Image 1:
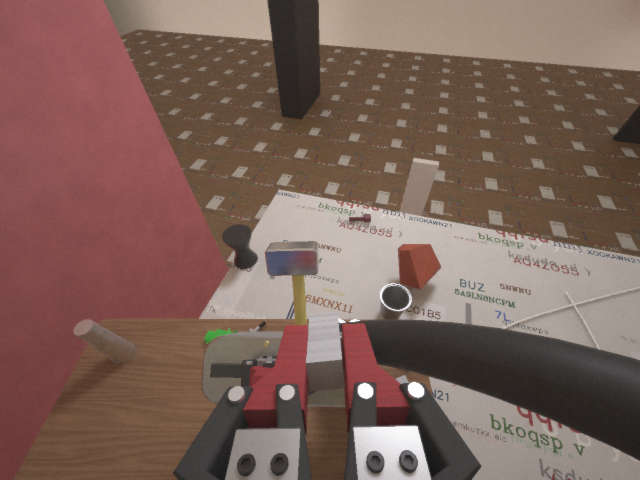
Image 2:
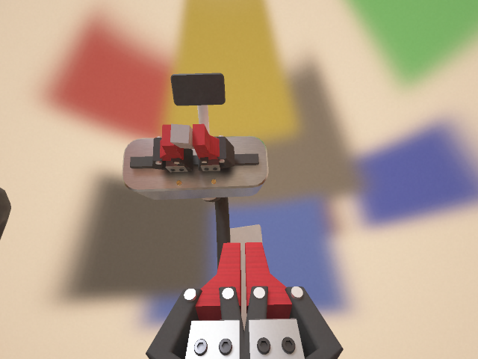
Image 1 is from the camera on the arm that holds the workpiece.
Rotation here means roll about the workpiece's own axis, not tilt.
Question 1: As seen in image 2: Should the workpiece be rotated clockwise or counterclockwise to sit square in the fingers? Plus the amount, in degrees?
5.6 deg counterclockwise
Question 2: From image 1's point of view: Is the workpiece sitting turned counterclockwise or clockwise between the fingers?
Counterclockwise
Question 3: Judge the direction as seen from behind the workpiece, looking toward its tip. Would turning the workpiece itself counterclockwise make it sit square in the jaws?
No
